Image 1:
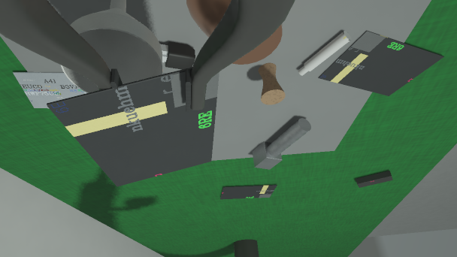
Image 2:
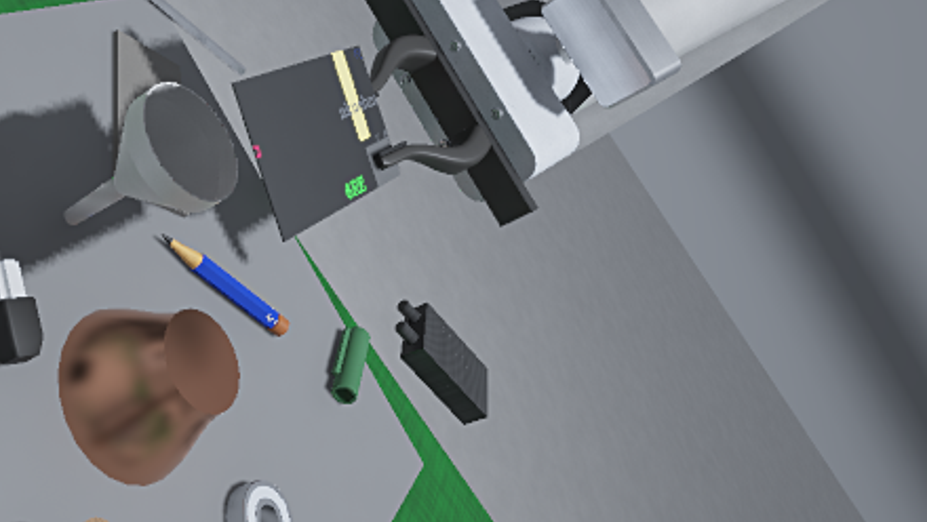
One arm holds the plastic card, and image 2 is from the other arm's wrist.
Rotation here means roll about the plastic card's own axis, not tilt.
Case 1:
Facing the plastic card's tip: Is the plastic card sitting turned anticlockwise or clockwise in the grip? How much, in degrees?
Clockwise, 15°
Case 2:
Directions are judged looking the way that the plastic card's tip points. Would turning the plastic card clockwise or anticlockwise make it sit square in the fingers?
Clockwise
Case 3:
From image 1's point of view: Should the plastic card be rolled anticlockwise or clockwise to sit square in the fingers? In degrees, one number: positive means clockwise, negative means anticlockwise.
15
